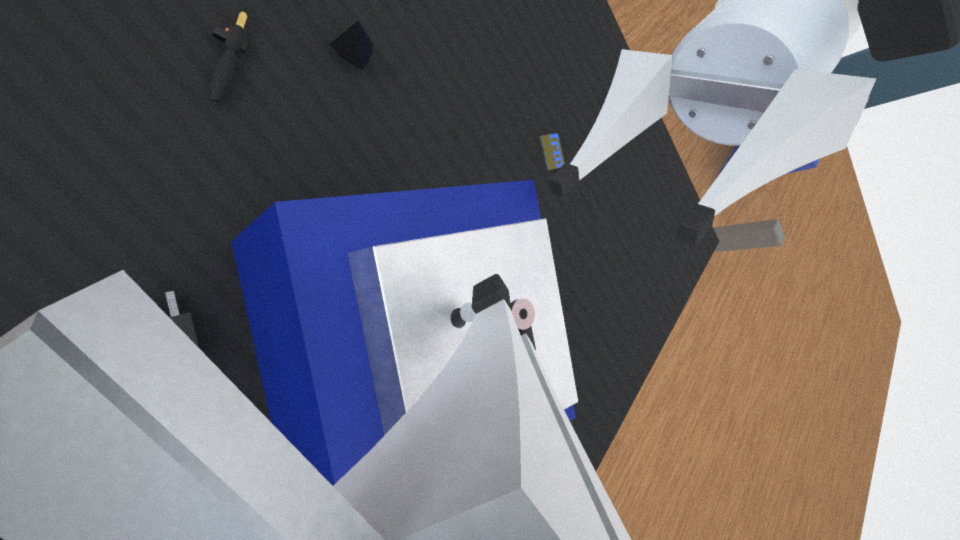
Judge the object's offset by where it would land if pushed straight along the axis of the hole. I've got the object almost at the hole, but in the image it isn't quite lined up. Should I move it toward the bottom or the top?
bottom

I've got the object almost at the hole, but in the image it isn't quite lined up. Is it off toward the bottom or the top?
top

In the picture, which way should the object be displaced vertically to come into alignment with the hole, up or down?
Down
